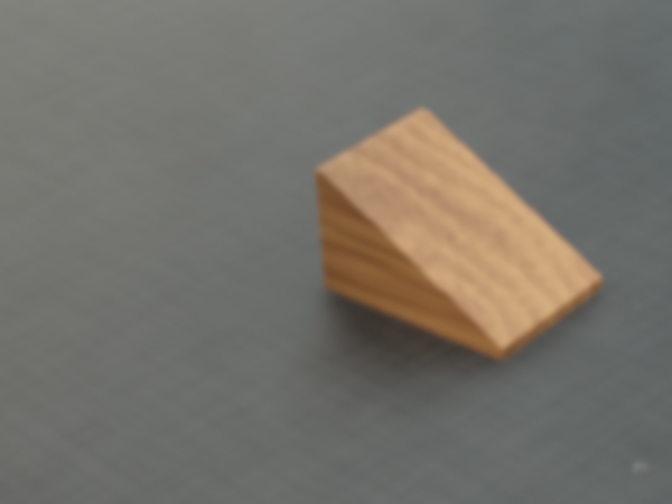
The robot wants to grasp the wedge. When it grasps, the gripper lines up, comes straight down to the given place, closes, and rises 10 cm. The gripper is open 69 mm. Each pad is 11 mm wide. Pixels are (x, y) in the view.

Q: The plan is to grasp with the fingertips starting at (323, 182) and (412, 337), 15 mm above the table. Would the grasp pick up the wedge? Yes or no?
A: No
